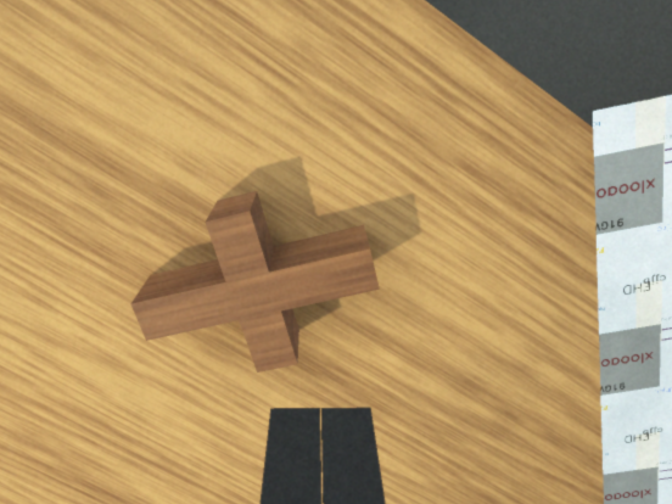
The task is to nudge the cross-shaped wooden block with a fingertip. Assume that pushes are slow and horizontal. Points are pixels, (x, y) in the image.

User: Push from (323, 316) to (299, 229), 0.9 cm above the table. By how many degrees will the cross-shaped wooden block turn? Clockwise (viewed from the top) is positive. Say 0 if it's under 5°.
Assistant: -35
